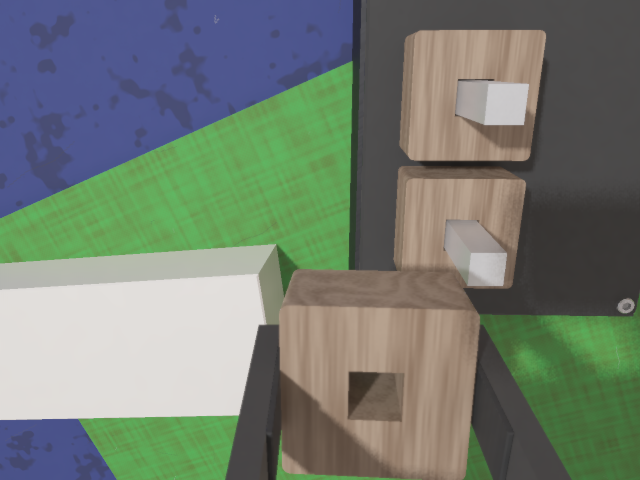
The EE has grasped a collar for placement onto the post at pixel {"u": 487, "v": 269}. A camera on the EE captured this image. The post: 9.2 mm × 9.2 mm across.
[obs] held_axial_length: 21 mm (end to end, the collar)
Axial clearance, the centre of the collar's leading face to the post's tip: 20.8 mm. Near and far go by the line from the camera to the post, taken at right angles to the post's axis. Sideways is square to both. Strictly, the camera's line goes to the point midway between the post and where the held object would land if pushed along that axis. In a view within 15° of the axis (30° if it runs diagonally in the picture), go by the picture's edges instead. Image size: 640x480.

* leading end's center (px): (371, 344)
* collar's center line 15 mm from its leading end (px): (374, 379)
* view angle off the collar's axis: 27 degrees
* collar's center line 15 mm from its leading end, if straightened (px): (376, 383)
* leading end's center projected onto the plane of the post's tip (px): (365, 304)
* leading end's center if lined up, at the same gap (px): (514, 305)
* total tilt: 4 degrees
